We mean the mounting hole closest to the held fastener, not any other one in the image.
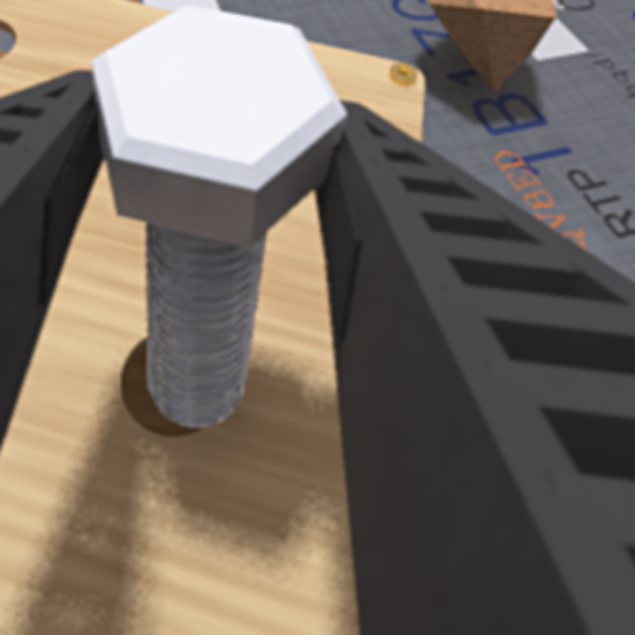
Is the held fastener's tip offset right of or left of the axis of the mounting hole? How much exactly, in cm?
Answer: 0.36 cm right

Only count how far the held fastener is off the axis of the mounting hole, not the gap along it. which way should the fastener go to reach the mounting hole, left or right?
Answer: left

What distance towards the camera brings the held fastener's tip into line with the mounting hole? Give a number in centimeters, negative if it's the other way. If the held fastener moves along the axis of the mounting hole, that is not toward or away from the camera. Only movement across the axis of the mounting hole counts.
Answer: 0.05

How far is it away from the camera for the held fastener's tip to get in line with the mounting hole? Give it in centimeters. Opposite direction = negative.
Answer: -0.05

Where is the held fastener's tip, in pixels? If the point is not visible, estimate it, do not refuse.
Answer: [196, 378]

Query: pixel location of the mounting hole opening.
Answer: [174, 379]

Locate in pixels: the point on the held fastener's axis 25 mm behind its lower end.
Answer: [202, 292]

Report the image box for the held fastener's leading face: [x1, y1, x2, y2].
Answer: [151, 335, 241, 425]

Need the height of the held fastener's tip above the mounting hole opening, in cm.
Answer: 0.04

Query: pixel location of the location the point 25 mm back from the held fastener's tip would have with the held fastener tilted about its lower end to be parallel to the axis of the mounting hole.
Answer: [208, 293]

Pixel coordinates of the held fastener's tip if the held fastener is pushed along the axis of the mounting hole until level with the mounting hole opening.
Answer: [196, 379]

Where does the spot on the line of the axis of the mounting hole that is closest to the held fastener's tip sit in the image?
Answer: [174, 378]

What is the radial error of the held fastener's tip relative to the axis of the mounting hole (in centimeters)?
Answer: 0.36
